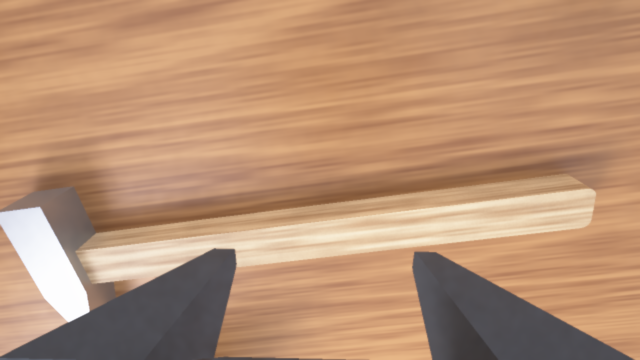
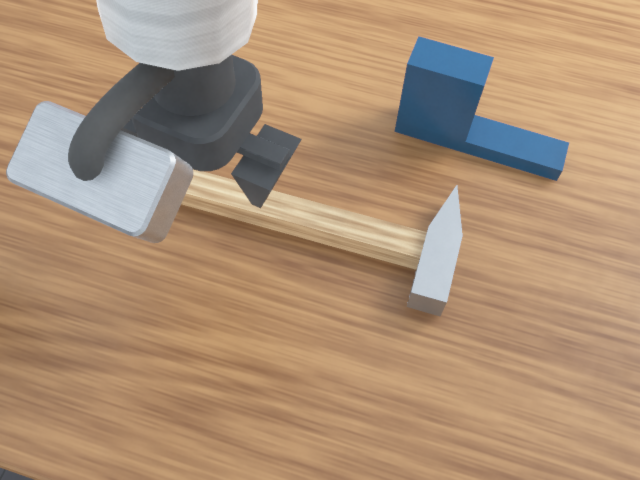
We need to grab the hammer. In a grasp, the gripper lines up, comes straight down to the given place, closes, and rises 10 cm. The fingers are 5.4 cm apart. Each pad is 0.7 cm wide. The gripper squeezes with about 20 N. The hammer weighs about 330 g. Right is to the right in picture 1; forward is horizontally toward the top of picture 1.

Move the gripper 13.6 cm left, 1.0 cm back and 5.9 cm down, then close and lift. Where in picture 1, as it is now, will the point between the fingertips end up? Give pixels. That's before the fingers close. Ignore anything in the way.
(42, 196)

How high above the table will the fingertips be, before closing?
1.2 cm

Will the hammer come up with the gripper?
Yes
